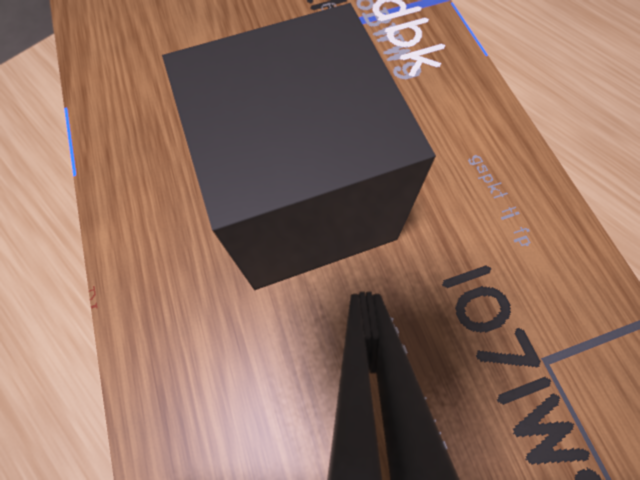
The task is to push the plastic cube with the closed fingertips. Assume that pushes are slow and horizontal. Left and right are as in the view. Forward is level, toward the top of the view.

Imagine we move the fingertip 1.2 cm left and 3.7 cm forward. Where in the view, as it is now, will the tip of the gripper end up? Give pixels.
[318, 185]

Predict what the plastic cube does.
It slides along with almost no turn.

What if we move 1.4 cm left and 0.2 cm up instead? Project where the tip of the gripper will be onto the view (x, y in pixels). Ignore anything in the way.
[312, 305]

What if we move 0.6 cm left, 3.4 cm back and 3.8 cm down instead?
[338, 436]
